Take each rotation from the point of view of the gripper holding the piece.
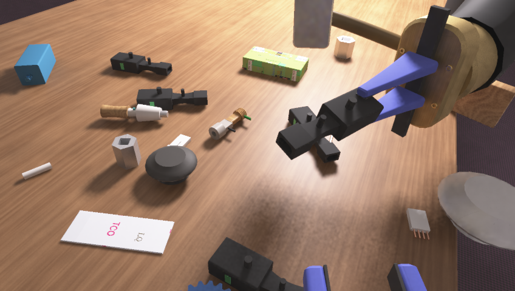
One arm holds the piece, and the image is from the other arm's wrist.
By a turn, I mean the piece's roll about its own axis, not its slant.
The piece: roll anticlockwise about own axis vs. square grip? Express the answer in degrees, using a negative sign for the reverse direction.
+16
